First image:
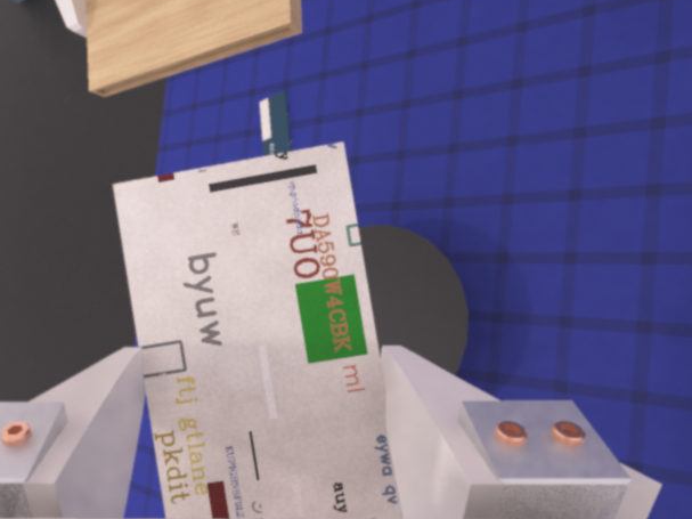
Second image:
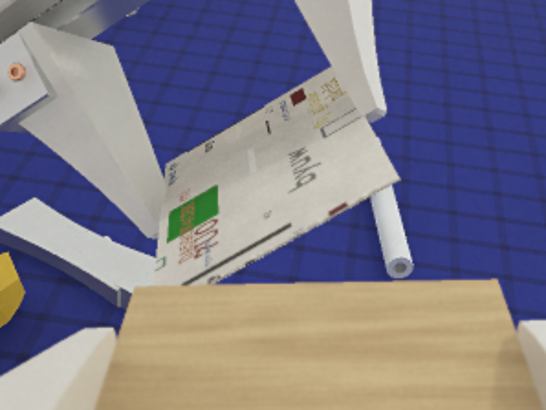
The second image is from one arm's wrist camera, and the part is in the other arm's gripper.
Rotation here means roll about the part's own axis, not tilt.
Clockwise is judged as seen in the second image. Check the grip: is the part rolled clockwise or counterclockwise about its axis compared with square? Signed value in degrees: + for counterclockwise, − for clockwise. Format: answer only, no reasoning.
-3
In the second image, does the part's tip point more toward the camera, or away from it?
Toward
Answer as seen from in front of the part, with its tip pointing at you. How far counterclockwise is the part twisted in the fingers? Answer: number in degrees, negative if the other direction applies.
-3
